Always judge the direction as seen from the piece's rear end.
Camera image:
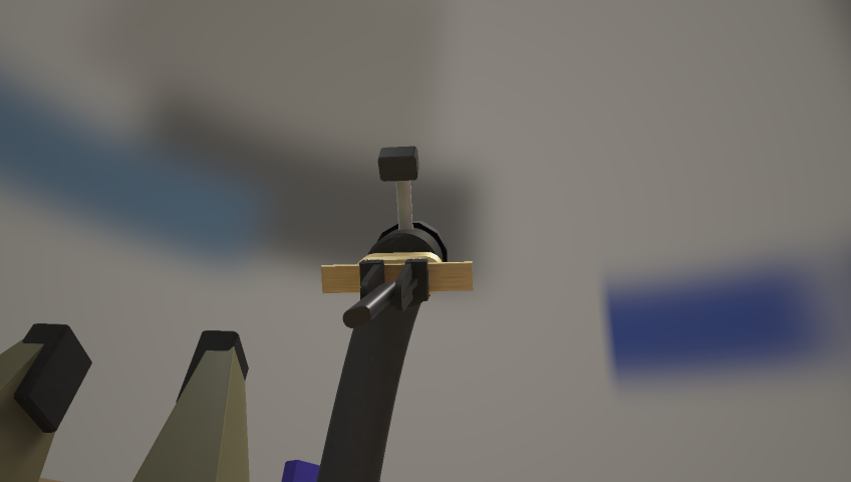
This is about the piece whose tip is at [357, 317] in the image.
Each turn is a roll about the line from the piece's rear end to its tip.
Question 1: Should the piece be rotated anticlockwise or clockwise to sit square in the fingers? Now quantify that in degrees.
19 deg anticlockwise
